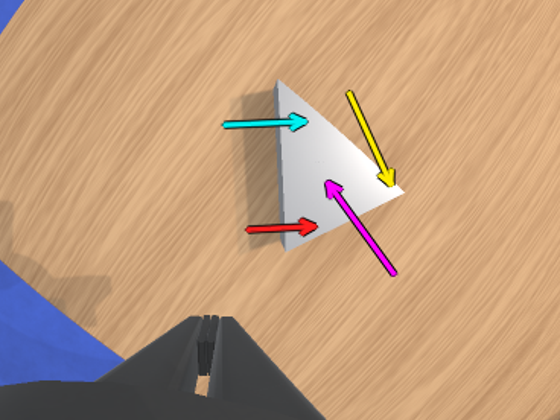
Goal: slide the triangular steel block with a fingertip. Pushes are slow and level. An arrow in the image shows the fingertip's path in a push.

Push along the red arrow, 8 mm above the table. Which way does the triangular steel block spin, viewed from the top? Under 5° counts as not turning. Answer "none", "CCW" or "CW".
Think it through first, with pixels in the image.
The push goes from (248, 229) to (314, 226).
In the image, it goes mostly right.
The center of mass is at (319, 173).
The push's line passes below the center of mass.
Pushing right, below the center of mass, turns it counterclockwise.
Answer: CCW
